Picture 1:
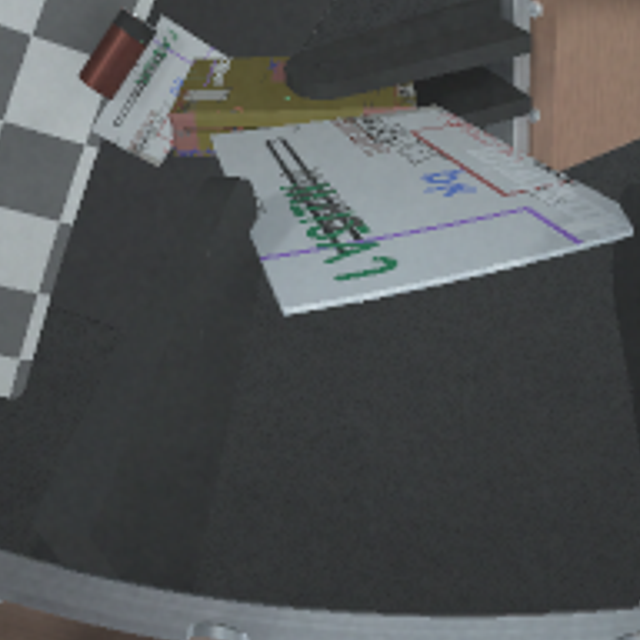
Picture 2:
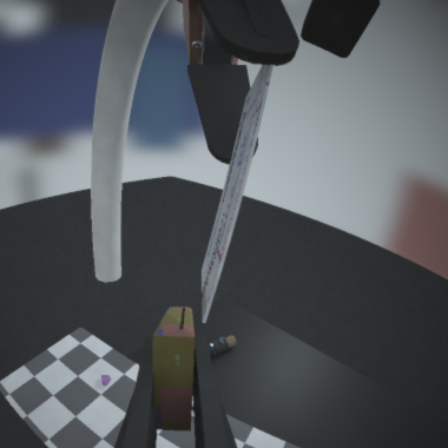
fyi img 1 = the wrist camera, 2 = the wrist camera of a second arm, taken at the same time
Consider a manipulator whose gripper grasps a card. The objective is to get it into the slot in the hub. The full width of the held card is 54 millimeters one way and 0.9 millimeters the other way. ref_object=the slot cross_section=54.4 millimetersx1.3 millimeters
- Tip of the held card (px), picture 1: [326, 121]
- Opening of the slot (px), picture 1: [290, 128]
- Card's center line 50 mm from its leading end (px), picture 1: [397, 188]
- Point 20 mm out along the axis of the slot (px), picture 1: [284, 170]
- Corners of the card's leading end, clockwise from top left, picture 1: [216, 134], [429, 105], [430, 109], [216, 137]
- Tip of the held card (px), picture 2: [202, 291]
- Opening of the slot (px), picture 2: [182, 316]
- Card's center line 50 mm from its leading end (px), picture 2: [238, 161]
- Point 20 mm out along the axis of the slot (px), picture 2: [183, 268]
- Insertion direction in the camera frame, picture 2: [-0.02, 1.00, 0.00]
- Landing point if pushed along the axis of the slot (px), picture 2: [202, 320]
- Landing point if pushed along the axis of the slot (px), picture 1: [328, 100]
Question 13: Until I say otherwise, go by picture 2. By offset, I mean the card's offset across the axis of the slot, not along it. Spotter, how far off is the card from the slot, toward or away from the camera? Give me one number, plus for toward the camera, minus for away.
+9.7 mm
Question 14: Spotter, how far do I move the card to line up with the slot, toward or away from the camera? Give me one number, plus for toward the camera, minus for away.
-9.7 mm
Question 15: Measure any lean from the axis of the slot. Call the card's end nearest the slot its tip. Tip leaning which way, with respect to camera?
Away from the camera.
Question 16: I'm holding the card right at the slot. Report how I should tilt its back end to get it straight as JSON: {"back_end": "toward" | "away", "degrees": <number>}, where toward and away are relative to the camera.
{"back_end": "away", "degrees": 17}
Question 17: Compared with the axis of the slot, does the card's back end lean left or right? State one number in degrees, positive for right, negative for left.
13
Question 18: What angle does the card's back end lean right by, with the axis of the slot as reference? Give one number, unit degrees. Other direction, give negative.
13
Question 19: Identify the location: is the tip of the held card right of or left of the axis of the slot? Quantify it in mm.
Right, 7.8 mm
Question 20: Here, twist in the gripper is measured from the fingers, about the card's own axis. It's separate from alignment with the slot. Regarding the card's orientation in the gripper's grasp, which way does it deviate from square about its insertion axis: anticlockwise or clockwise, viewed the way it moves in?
Anticlockwise
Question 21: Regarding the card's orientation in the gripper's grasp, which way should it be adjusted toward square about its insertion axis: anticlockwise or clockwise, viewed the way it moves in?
Clockwise
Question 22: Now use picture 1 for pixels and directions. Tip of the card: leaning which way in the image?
Left
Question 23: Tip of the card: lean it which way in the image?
Right
